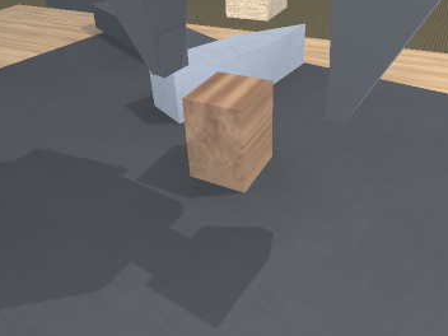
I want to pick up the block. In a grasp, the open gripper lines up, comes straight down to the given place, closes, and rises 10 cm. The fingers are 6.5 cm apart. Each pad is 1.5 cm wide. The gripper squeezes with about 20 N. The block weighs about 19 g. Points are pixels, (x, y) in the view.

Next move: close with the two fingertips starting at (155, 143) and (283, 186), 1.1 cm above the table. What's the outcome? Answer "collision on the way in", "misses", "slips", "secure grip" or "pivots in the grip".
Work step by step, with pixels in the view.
Way in: clear.
The fingers overlap it by 2.9 cm from their tips.
Width at the pads: 2.7 cm
Once gripped, the pads press on it head-on.
Weight: about 19 g
Center of mass: (230, 129), 1.3 cm horizontally from the middle of where it's gripped
The pads can hold that.
Answer: secure grip
